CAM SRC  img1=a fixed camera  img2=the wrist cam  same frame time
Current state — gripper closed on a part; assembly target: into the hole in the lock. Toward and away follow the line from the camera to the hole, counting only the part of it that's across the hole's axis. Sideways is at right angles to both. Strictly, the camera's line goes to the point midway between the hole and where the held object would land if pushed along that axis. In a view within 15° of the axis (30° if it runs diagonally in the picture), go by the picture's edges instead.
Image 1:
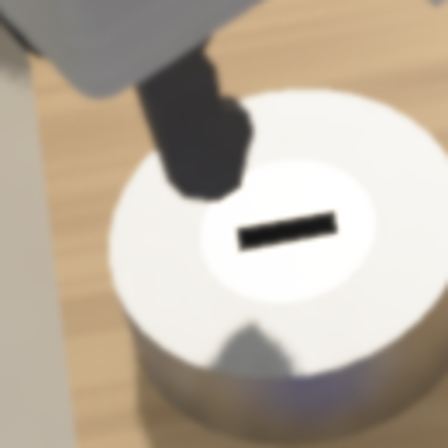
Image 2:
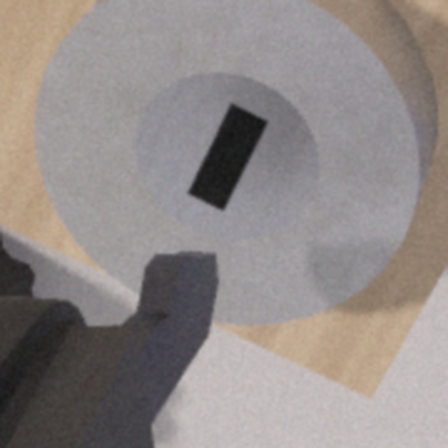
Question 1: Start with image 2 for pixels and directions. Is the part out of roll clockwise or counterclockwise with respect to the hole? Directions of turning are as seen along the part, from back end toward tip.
Counterclockwise

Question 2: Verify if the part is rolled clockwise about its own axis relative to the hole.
No

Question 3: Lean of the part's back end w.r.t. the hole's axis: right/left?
Left

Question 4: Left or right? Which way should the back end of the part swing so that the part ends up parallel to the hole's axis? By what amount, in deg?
Right, 3.5 degrees
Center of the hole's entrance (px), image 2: (227, 157)
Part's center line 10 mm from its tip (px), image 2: (154, 332)
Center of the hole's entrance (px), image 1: (287, 231)
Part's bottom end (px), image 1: (223, 188)
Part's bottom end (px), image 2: (201, 266)
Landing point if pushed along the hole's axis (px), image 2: (232, 209)
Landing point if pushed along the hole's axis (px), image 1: (243, 259)
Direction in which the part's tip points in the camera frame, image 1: [0.08, 0.59, 0.80]
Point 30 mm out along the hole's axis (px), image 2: (115, 350)

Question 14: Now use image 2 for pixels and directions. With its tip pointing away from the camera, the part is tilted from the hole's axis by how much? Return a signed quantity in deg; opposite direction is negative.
-2.3

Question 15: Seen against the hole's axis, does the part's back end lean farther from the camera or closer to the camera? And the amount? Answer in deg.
Farther, 2.3 degrees
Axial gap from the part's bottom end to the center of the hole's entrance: 10 mm

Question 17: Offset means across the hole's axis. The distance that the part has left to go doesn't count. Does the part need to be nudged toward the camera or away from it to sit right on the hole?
Toward it

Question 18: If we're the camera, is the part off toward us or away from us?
away from us
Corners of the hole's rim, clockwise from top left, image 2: (231, 102), (269, 121), (224, 211), (186, 193)
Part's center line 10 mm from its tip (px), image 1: (197, 108)
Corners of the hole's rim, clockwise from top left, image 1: (232, 226), (337, 207), (342, 236), (237, 255)

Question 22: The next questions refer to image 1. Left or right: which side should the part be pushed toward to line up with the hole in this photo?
right

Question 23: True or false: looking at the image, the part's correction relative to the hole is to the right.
True
